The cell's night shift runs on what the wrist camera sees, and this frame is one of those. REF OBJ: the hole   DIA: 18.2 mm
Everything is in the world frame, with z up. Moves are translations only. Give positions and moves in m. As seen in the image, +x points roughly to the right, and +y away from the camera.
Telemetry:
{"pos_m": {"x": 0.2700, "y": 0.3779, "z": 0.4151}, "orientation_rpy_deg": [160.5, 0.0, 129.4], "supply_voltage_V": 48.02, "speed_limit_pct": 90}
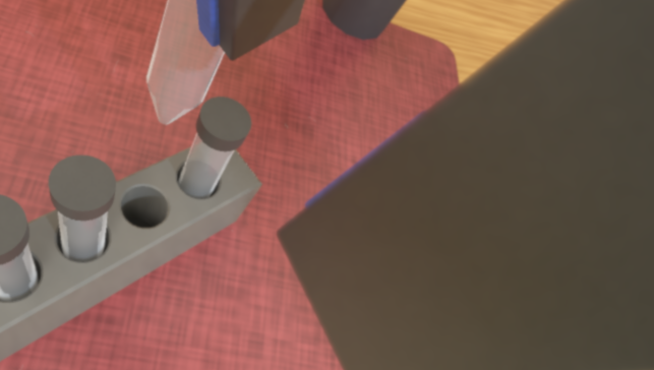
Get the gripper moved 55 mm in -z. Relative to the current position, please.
{"x": 0.0000, "y": 0.0000, "z": -0.0550}
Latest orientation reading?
[160.5, 0.0, 129.4]
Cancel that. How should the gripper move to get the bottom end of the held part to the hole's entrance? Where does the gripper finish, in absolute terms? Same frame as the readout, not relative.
{"x": 0.2712, "y": 0.3792, "z": 0.3576}
